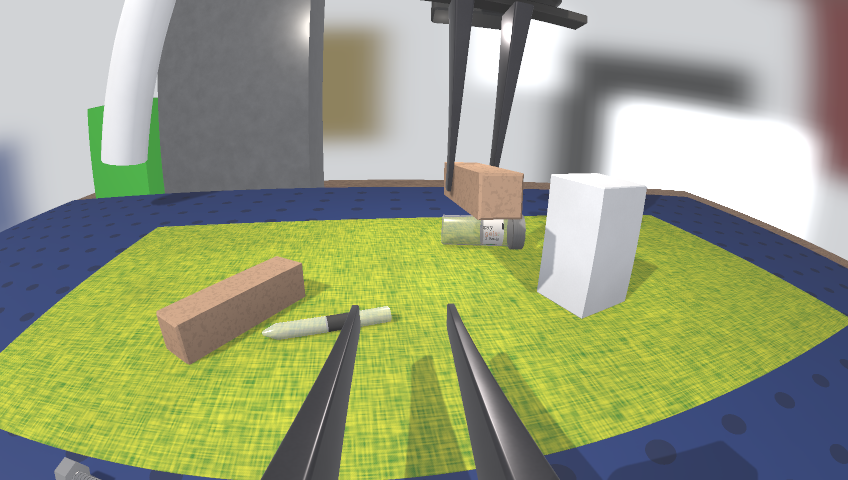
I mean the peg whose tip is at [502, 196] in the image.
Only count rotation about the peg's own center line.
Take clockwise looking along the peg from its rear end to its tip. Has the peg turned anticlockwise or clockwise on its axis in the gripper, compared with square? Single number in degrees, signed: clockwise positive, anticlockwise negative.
6
